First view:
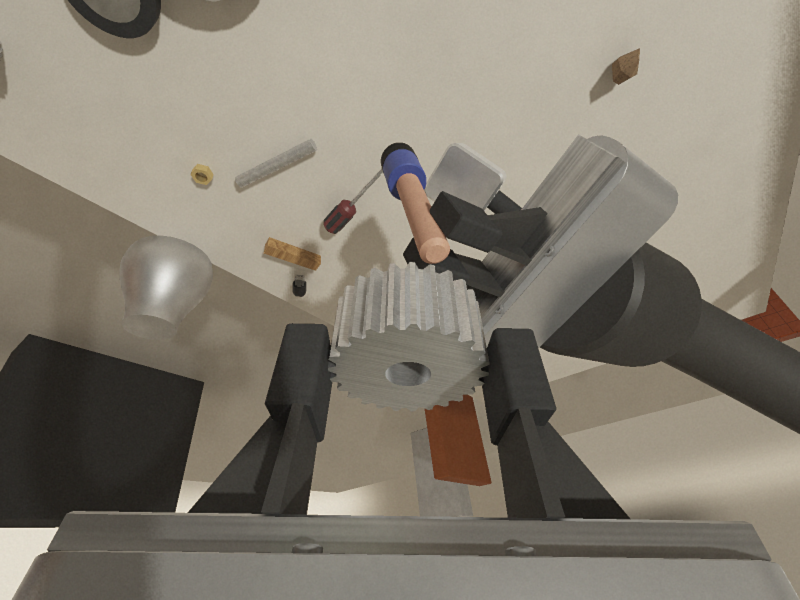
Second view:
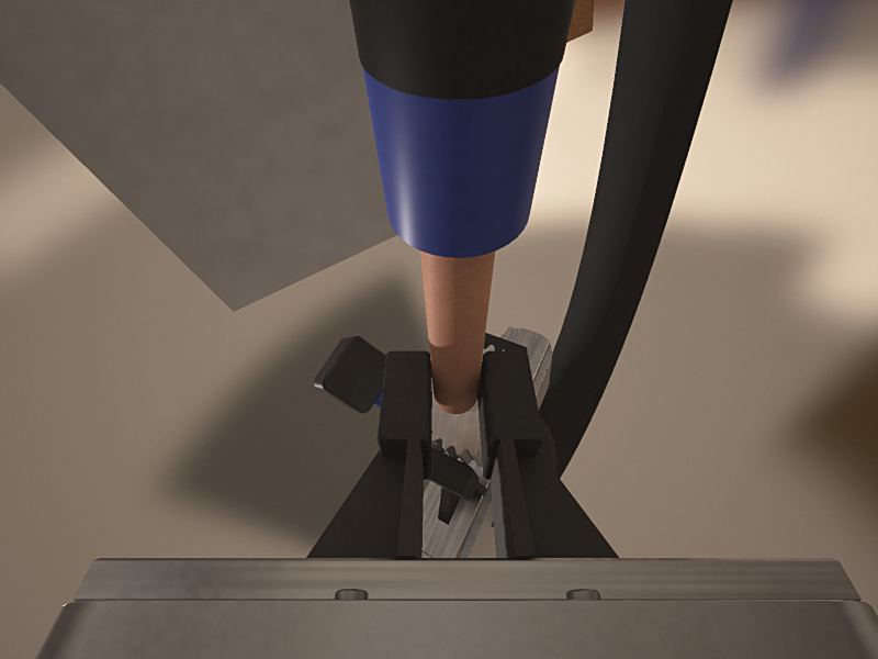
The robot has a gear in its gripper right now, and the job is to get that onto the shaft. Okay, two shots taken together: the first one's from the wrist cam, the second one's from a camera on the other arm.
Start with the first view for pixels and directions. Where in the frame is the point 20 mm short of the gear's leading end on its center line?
(408, 373)
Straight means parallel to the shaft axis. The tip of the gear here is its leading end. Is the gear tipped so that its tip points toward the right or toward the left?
Its tip points toward the right.
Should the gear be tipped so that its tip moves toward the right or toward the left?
Its tip should move toward the left.
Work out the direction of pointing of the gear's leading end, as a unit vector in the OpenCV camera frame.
[0.01, -0.73, 0.68]
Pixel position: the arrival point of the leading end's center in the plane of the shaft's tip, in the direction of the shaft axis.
(392, 254)
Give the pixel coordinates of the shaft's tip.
(436, 253)
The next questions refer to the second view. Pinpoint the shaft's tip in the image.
(455, 396)
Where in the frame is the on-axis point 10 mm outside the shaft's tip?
(455, 411)
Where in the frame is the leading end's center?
(472, 395)
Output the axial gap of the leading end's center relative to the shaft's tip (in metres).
0.0323 m
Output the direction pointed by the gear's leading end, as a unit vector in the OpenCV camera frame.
[-0.19, -0.47, -0.86]
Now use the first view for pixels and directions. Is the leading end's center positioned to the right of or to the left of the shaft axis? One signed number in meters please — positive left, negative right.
+0.0151
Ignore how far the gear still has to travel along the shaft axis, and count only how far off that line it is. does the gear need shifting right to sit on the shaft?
yes
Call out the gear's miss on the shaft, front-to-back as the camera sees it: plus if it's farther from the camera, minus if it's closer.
-6.0 mm
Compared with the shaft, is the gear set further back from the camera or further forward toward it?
Further forward
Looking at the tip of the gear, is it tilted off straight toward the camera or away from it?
Toward
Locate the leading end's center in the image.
(407, 315)
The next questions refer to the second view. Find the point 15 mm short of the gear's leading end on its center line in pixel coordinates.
(477, 408)
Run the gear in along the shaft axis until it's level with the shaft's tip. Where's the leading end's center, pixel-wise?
(477, 348)
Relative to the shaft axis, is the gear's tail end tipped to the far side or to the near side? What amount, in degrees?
Far side, 6°
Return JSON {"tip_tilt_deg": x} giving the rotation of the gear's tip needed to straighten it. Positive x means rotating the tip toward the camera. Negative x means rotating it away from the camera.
{"tip_tilt_deg": -6}
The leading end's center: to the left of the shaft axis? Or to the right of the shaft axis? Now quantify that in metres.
Right, 0.0052 m
